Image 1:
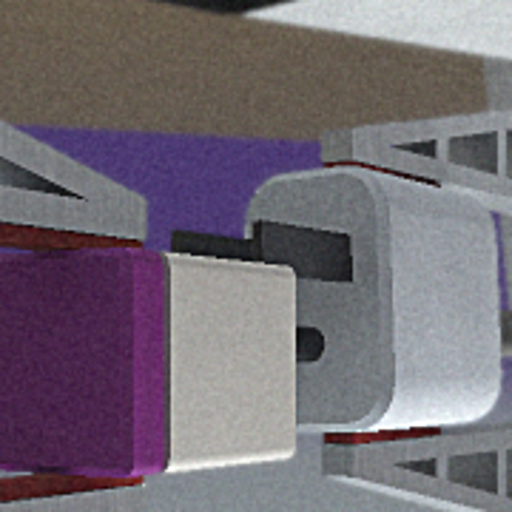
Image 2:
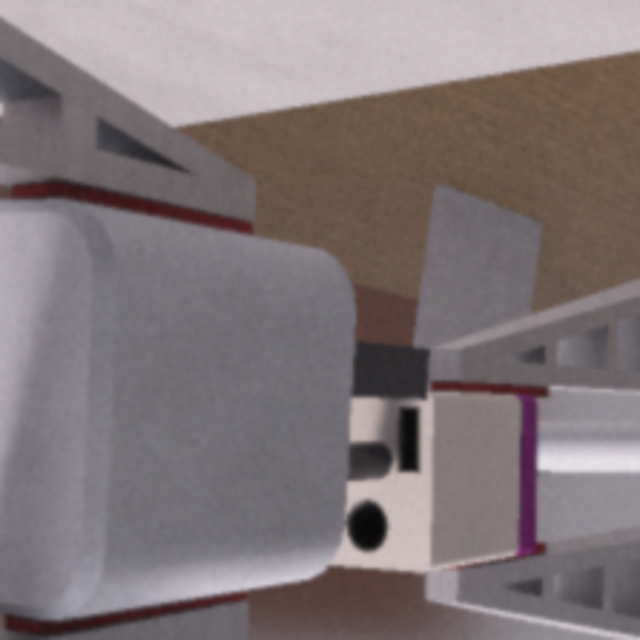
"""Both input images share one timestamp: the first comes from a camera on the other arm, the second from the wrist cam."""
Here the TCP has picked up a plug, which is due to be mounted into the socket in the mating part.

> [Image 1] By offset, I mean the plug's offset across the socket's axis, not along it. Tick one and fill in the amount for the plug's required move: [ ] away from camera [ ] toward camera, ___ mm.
Toward camera, 3.1 mm

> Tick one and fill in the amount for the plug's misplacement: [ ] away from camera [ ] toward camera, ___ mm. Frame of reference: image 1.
Away from camera, 3.1 mm

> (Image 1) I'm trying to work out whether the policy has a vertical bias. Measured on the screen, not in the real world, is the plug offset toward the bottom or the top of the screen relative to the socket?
Top
